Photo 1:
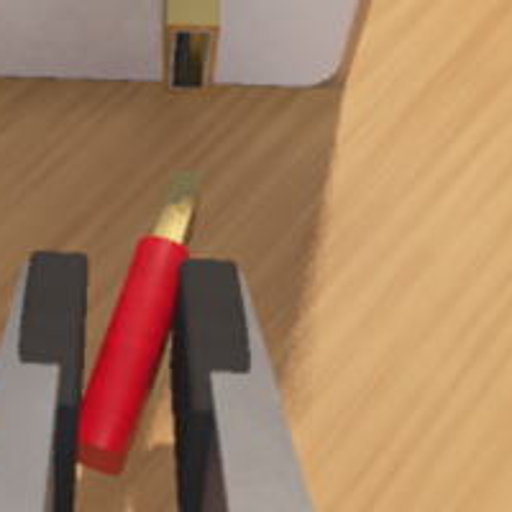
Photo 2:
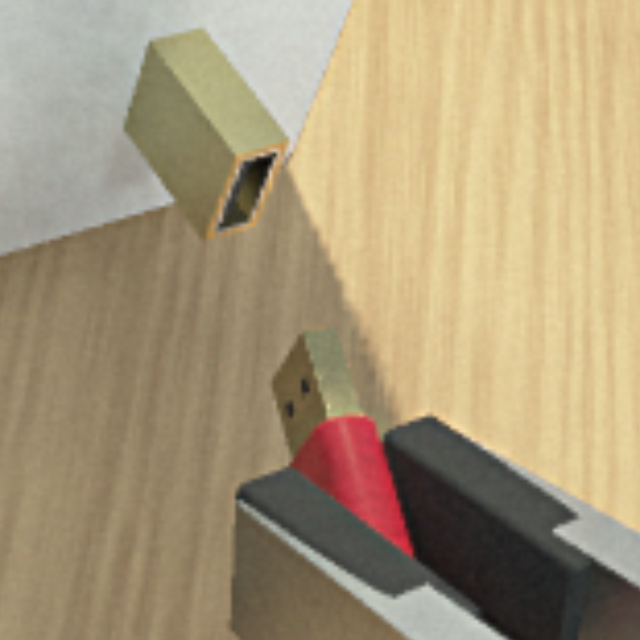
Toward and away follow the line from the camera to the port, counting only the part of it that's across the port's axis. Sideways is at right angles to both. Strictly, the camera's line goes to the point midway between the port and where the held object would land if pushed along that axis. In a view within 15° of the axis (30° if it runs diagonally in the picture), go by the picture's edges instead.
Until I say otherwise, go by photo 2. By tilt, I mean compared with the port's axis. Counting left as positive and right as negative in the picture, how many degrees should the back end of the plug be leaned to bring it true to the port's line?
-15.9°
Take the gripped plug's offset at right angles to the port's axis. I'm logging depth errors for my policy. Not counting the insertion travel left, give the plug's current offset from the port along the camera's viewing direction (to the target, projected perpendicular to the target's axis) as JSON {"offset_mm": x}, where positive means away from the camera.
{"offset_mm": 8.0}
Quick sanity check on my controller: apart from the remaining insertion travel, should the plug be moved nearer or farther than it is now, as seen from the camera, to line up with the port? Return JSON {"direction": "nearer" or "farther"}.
{"direction": "nearer"}
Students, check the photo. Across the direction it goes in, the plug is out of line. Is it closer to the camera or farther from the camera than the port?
Farther
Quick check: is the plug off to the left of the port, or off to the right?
It's off to the left.
